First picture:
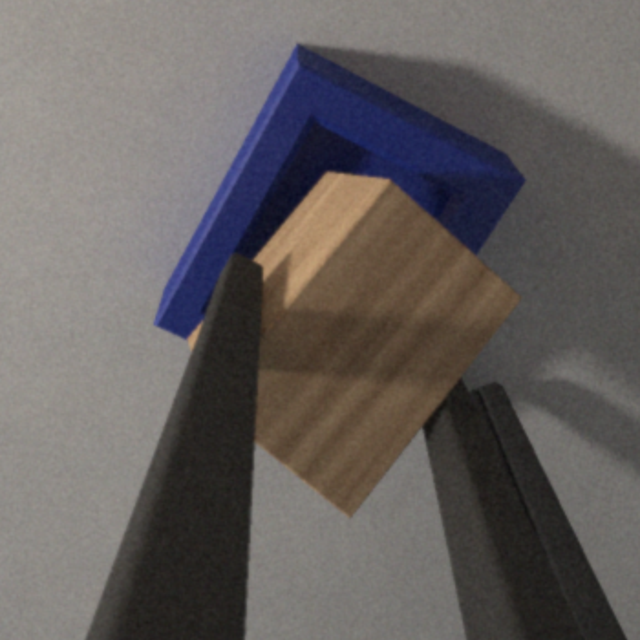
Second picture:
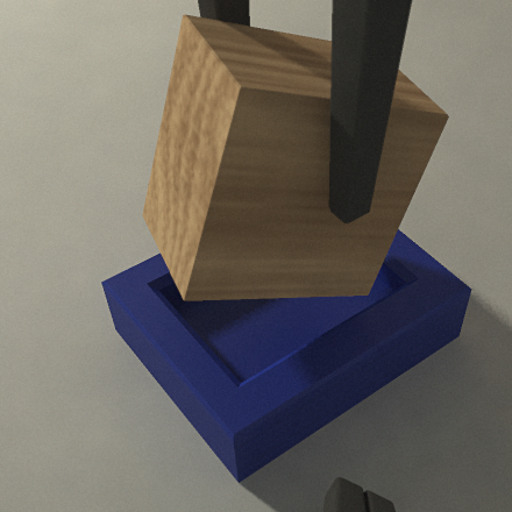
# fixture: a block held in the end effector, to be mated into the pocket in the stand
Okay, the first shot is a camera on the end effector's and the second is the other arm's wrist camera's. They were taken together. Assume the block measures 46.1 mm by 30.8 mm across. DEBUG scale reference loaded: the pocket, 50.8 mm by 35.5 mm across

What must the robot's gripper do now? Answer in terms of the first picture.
Tilt the block's rear end 12° to the left and 17° away from the viewer, pivoting on its leading end. Twist it 14° anticlockwise, as seen from its rear end. Shift the block 4.8 mm to the right and 4.9 mm toward the viewer. Then slide it straight in.
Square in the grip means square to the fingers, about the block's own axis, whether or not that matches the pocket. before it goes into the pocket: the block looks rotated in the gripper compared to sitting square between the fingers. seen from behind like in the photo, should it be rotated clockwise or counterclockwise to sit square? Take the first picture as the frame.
counterclockwise
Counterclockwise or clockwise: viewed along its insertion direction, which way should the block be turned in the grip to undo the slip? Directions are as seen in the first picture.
It should be turned counterclockwise in the grip.
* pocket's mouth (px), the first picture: (330, 254)
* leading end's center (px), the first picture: (311, 299)
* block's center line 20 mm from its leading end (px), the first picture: (333, 317)
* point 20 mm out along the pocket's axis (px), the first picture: (334, 296)
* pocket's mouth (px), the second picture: (284, 281)
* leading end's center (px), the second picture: (256, 257)
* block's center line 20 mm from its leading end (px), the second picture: (280, 182)
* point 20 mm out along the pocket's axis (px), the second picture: (282, 220)
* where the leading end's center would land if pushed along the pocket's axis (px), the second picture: (258, 289)
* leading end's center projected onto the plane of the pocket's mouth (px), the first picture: (310, 275)
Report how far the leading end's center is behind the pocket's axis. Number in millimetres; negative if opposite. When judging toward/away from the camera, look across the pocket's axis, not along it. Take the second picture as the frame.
-2.6
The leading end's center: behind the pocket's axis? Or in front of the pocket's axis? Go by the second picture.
in front
